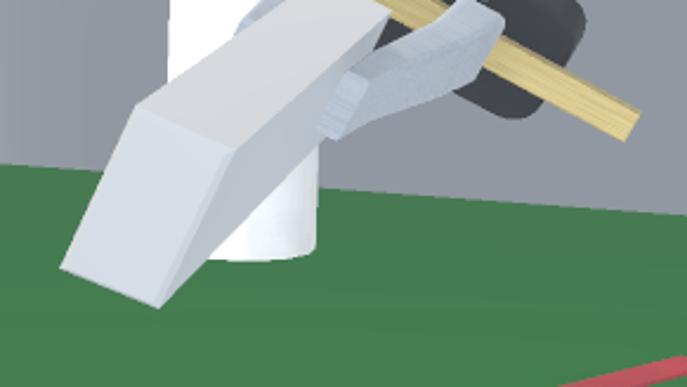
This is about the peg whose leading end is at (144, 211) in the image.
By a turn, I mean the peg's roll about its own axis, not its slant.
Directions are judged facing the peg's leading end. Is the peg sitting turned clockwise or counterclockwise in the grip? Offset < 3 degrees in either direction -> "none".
none
